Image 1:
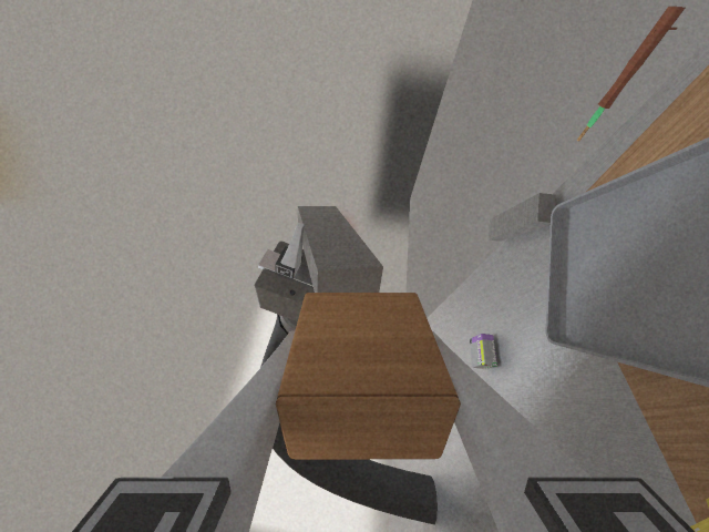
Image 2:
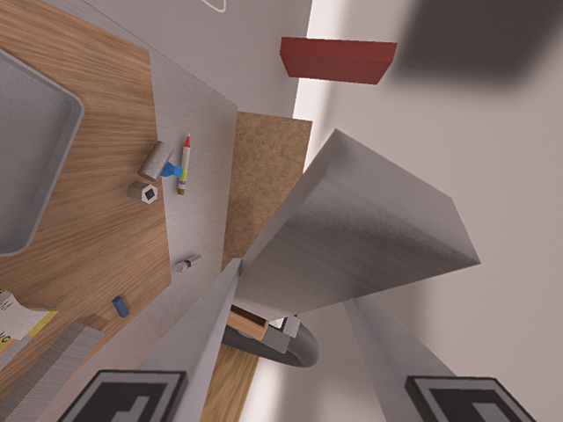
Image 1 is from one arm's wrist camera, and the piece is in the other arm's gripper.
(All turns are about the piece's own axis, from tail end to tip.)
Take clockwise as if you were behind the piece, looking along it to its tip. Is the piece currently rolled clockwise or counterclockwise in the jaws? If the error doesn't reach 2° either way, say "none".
Clockwise

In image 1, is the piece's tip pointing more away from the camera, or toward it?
Toward

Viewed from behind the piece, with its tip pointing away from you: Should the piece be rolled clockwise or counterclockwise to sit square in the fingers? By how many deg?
17.0° counterclockwise

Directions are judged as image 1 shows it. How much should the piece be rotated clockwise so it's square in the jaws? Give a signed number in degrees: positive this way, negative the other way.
17.0

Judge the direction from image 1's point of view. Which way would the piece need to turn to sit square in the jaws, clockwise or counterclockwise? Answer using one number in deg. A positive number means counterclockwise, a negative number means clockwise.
-17.0
